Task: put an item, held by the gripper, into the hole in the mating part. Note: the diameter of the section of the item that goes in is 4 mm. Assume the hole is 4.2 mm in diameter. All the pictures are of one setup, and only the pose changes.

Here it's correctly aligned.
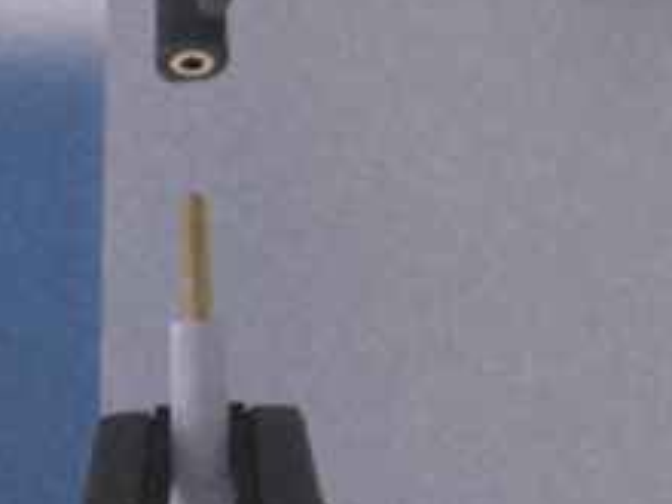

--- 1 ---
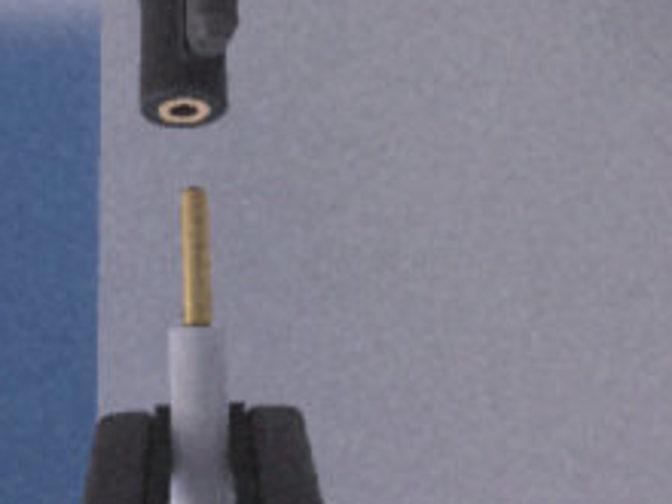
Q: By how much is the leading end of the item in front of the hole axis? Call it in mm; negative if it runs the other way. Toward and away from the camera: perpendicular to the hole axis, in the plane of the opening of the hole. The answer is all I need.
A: -9.9
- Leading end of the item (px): (193, 188)

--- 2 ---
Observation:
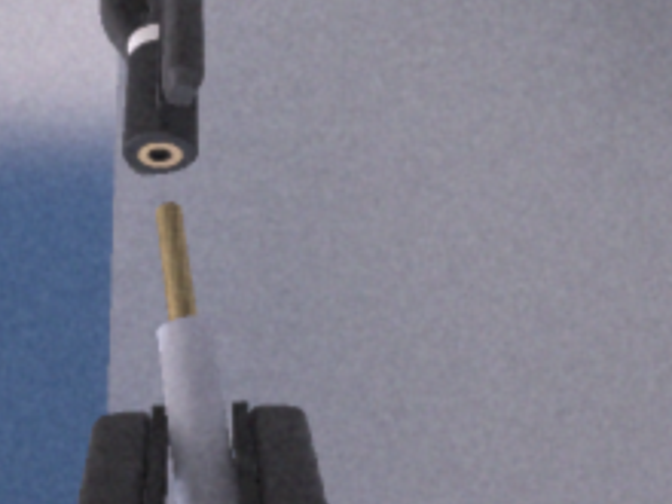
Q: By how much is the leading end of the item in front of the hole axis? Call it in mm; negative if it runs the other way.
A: 2.6
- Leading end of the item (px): (168, 206)

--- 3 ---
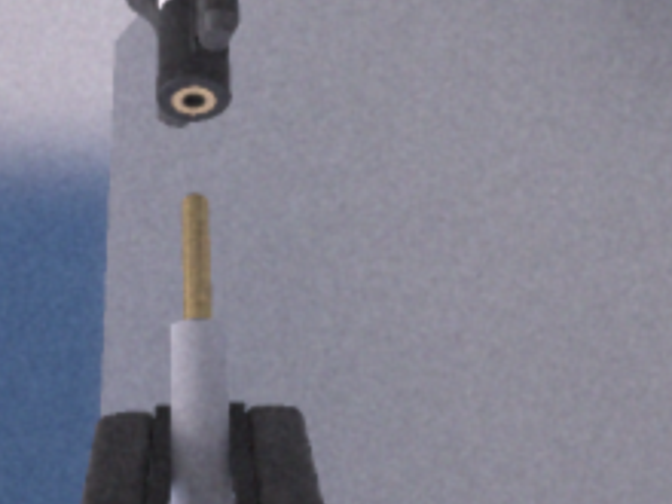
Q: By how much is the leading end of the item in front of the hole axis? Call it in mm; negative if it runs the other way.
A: -0.1
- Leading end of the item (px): (195, 197)

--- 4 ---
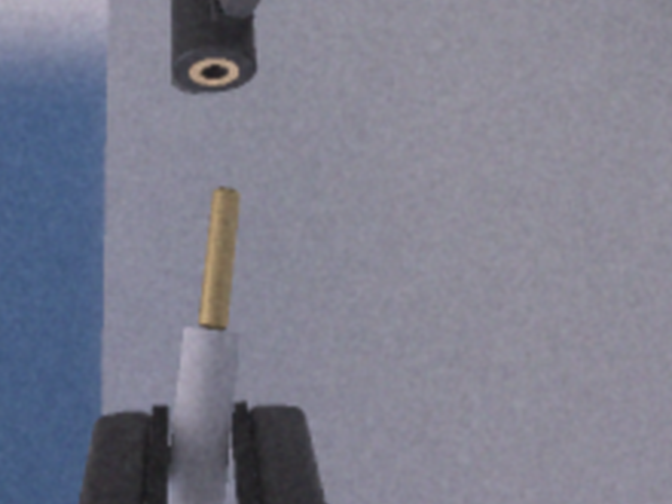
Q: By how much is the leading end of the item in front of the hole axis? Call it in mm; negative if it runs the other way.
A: -8.9
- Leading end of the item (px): (227, 189)

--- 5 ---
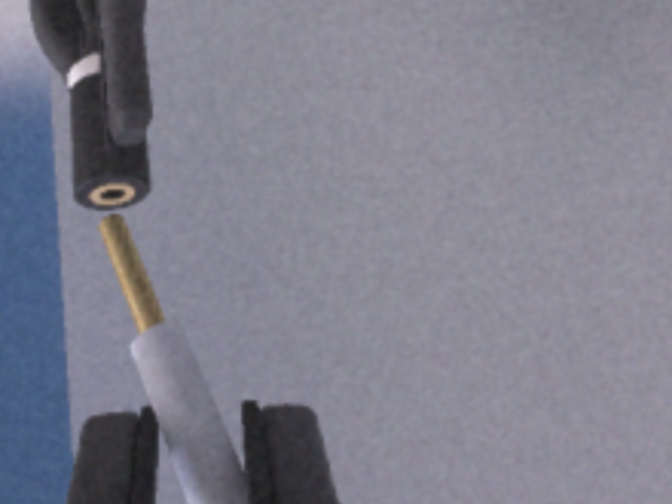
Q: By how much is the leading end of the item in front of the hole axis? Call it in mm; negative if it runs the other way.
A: 6.1
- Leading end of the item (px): (109, 219)

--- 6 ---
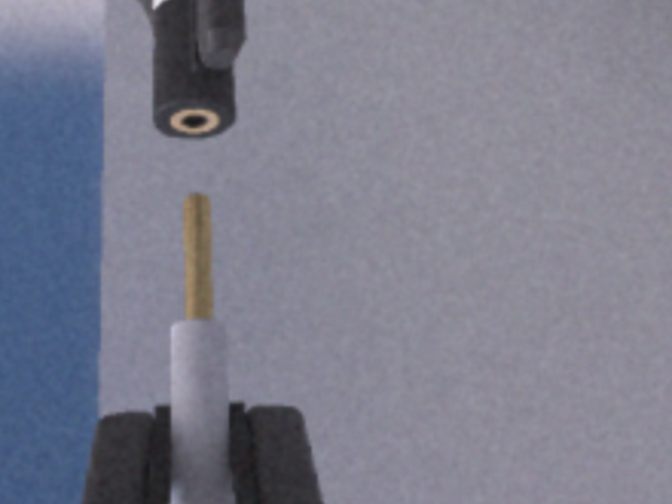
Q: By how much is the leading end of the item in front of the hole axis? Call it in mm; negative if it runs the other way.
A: -8.1
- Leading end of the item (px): (197, 196)

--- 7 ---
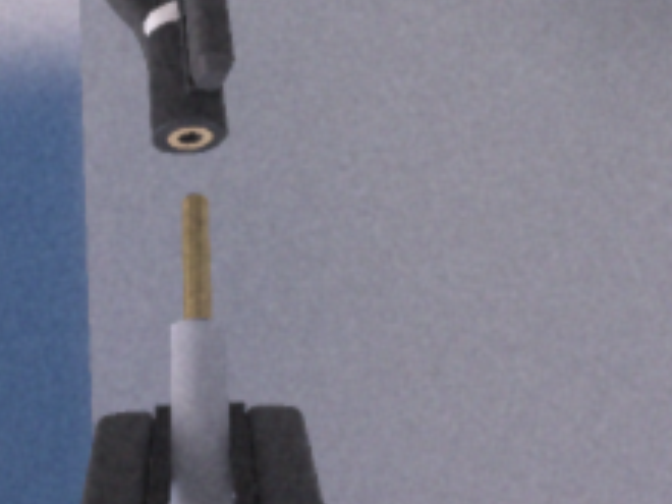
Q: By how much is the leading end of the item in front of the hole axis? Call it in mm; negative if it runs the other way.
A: 3.8
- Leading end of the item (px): (195, 197)
